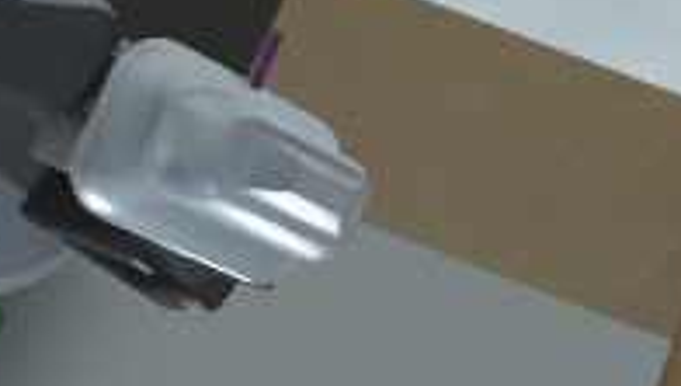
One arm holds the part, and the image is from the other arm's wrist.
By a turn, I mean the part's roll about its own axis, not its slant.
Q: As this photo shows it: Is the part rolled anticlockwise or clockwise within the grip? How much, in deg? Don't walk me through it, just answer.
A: anticlockwise, 15°

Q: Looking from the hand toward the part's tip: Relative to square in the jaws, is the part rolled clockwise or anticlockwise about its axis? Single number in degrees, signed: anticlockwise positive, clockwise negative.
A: -15
